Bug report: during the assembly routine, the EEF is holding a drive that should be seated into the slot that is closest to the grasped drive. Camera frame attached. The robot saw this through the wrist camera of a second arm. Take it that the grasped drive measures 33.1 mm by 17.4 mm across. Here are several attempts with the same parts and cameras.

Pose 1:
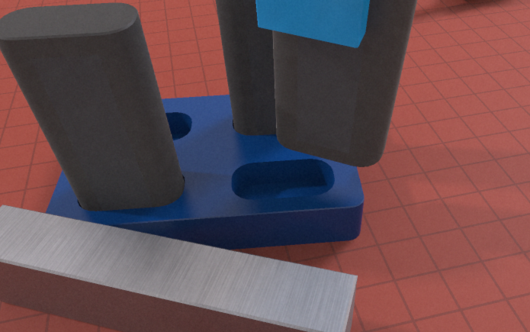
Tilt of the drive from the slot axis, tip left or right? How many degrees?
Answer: left, 2°
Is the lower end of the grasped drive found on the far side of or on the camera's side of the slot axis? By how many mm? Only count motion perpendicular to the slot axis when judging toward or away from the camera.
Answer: 0 mm
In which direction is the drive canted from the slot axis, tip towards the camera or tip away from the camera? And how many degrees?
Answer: away, 6°
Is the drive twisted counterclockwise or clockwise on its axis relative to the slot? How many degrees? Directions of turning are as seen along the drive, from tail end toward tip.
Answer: clockwise, 24°
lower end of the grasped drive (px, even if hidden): (330, 139)
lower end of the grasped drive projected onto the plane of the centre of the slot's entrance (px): (329, 177)

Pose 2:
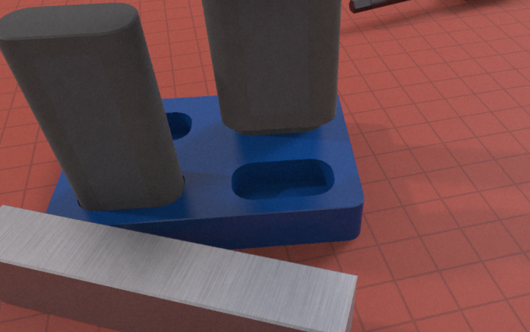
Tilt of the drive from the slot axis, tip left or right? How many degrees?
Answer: 0°
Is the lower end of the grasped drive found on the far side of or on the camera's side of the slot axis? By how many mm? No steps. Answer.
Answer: 0 mm
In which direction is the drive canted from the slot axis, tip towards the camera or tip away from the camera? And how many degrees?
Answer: 0°
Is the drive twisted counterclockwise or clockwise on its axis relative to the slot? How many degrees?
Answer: 0°
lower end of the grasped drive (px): (278, 111)
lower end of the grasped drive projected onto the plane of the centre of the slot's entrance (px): (282, 178)

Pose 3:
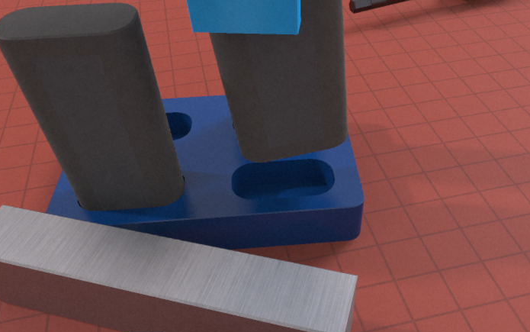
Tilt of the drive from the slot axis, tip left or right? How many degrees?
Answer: right, 5°
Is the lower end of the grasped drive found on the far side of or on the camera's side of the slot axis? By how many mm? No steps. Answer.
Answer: 0 mm
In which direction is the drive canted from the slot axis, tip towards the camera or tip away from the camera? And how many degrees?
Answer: away, 1°
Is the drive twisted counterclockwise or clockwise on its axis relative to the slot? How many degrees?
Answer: counterclockwise, 5°
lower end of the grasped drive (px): (293, 138)
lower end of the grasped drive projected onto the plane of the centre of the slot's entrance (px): (294, 177)

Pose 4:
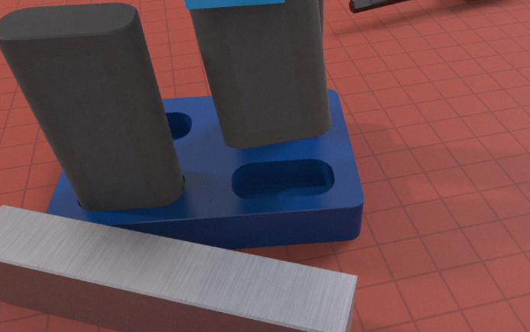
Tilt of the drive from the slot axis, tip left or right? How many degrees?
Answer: right, 6°
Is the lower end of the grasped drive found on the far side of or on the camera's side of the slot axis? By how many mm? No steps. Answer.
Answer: far side, 3 mm
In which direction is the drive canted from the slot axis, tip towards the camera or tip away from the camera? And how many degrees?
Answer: towards, 10°
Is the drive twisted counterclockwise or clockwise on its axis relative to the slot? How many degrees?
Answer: 0°
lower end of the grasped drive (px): (277, 130)
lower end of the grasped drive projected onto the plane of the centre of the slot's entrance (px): (280, 173)
